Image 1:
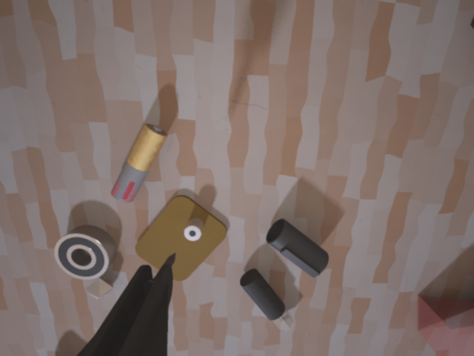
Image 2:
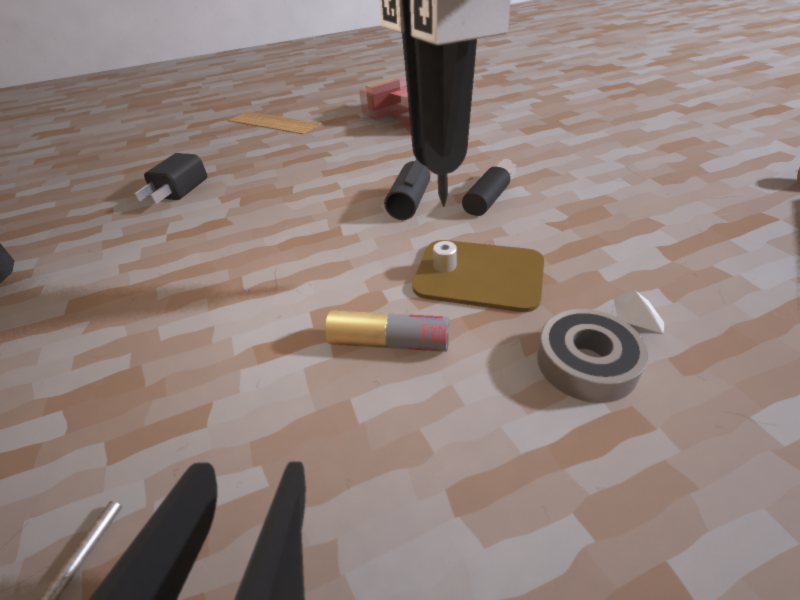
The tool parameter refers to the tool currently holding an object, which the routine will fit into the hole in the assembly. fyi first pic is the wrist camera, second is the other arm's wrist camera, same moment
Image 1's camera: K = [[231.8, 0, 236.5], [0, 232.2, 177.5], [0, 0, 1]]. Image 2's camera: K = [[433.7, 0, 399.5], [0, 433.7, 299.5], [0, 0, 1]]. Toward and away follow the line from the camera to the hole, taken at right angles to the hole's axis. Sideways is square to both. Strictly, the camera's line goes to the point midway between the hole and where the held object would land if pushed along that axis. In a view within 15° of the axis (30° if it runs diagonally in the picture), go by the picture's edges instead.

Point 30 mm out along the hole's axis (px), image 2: [444, 190]
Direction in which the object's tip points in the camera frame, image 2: [0.11, 0.67, 0.73]
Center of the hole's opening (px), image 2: [444, 247]
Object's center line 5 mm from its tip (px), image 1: [172, 258]
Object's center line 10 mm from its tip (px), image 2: [442, 187]
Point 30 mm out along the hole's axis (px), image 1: [180, 263]
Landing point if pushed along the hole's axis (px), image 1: [185, 229]
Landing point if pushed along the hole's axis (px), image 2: [444, 253]
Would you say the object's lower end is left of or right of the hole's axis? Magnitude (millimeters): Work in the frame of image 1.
4.7 mm left
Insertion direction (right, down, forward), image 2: [0.07, 0.74, 0.67]
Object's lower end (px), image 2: [443, 206]
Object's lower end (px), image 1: [175, 253]
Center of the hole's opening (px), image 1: [192, 233]
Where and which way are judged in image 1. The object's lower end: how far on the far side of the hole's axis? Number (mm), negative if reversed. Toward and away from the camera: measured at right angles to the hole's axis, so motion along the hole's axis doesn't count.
-0.8
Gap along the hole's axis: 24.9 mm
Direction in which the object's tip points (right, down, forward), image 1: [0.09, -0.22, 0.97]
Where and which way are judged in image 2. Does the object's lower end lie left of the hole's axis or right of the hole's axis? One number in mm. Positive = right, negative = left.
-0.4
